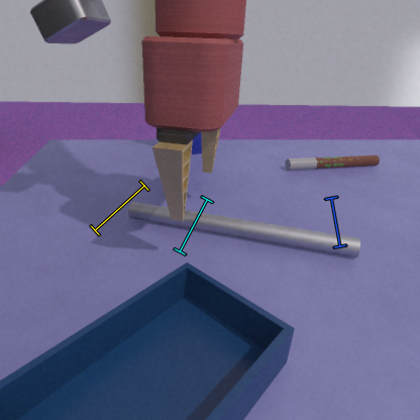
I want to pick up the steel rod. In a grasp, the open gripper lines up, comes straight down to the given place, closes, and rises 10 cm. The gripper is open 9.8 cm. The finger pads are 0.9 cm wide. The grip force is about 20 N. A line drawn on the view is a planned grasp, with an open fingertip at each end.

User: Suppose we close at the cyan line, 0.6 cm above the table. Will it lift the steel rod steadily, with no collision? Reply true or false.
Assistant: true
